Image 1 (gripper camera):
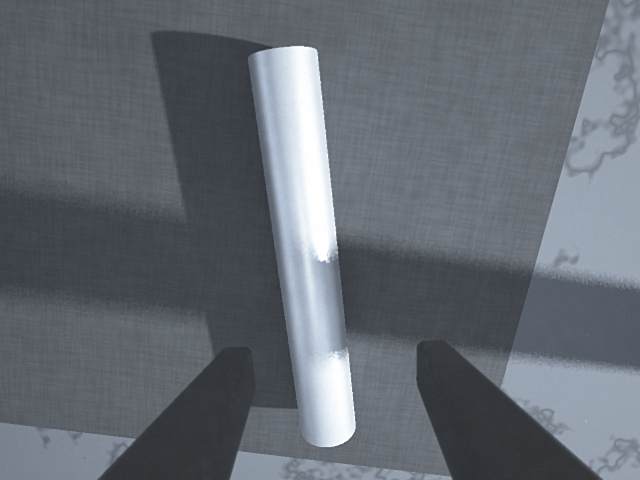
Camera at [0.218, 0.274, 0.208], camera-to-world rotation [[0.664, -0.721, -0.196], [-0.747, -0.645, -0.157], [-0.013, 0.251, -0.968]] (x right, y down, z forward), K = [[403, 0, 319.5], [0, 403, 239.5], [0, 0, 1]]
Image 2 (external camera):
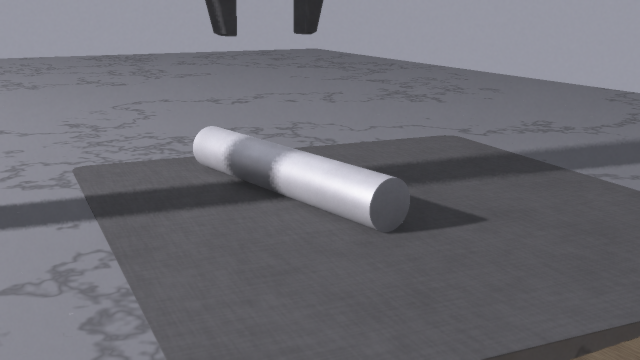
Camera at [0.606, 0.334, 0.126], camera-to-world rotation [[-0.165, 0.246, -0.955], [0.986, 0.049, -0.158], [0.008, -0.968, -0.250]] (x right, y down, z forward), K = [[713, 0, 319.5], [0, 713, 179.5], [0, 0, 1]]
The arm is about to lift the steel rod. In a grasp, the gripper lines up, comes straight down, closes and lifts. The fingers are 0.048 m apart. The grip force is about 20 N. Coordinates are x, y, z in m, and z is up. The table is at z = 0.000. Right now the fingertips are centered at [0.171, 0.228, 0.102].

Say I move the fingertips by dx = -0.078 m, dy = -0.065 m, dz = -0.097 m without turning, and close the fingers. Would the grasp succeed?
No.

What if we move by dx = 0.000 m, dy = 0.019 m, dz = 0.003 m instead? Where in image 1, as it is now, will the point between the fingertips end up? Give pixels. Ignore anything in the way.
[285, 331]

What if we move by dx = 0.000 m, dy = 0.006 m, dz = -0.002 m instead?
[320, 351]
